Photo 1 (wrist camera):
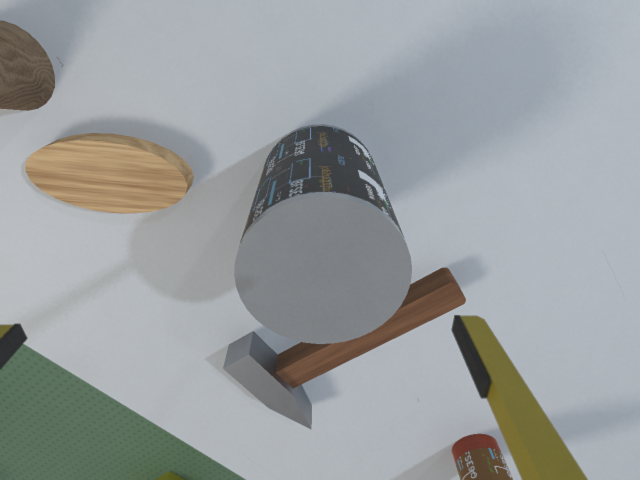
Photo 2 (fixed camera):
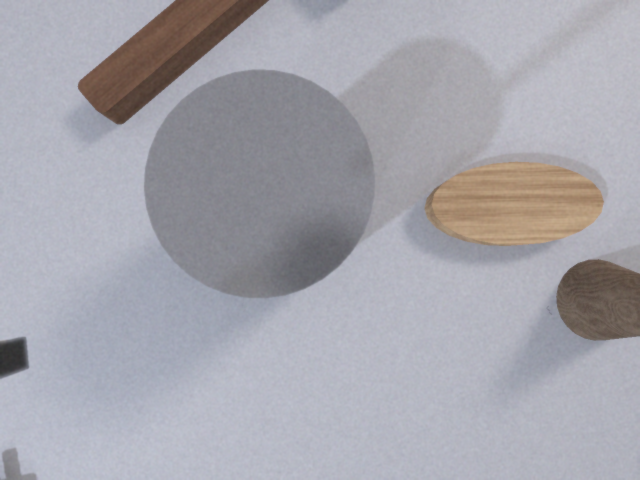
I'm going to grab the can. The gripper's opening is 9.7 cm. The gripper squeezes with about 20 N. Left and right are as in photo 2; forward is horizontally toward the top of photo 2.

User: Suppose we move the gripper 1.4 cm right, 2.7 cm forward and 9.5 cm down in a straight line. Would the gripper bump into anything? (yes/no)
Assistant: yes
